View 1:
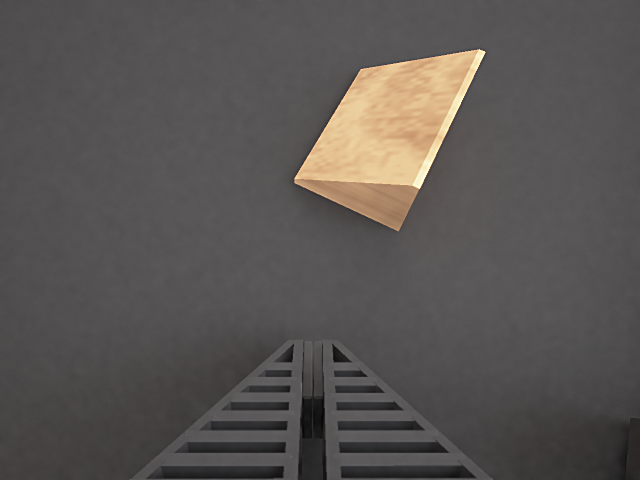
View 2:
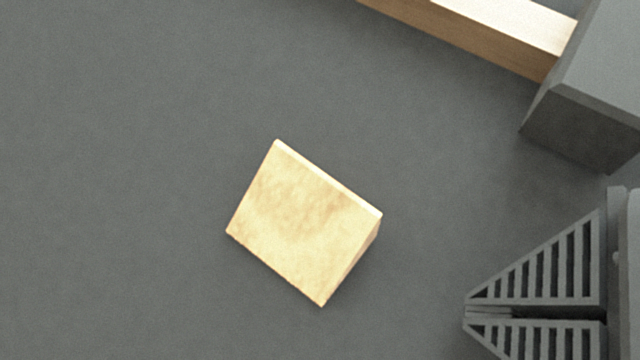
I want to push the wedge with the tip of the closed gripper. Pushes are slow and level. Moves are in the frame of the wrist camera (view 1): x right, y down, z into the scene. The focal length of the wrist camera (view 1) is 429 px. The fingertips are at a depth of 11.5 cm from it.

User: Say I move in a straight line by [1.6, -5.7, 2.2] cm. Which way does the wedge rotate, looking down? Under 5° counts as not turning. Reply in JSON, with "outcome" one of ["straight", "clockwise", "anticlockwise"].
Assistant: {"outcome": "clockwise"}
